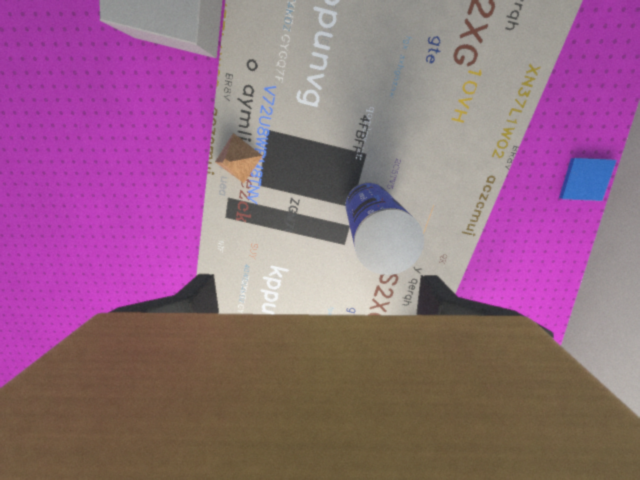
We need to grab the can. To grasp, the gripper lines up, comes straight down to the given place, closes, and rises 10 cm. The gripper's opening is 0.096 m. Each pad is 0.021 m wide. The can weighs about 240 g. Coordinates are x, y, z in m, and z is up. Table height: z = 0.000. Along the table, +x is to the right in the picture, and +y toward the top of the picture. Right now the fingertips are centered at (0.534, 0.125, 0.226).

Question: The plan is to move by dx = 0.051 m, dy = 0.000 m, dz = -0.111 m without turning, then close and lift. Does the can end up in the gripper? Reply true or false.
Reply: true

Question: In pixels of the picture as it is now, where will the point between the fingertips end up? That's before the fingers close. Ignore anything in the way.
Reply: (384, 226)

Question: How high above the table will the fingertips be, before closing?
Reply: 0.115 m

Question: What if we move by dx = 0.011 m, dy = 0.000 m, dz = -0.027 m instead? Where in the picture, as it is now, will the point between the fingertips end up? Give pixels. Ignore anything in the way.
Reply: (338, 270)
